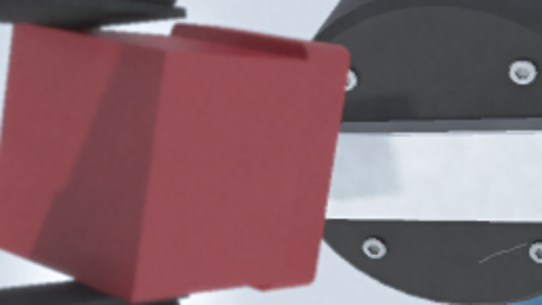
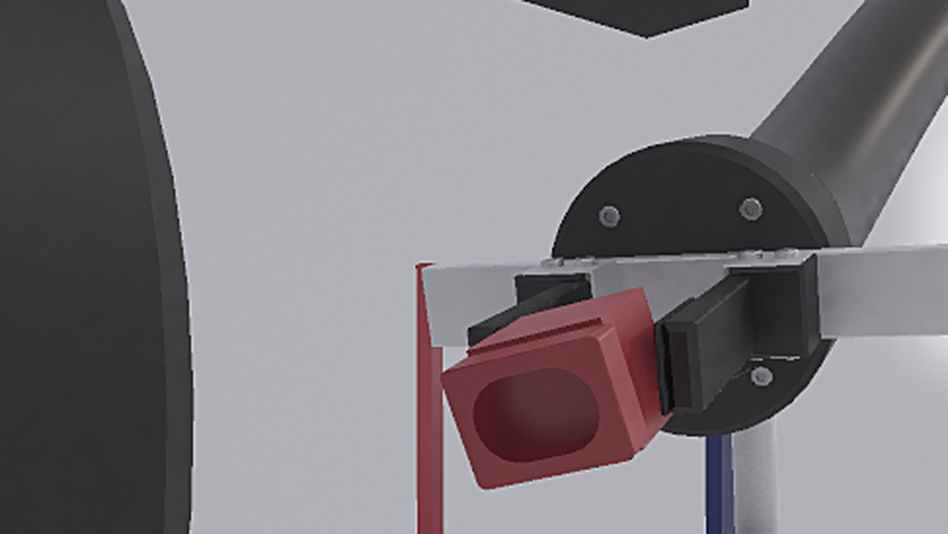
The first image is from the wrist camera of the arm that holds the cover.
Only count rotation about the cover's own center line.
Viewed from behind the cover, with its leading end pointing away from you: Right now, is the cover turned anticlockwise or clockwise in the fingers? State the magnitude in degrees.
Clockwise, 12°

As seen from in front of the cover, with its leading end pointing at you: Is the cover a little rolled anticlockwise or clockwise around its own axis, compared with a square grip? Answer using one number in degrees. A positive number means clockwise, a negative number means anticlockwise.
-12

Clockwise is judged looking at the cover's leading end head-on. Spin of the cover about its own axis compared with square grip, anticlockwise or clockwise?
Anticlockwise
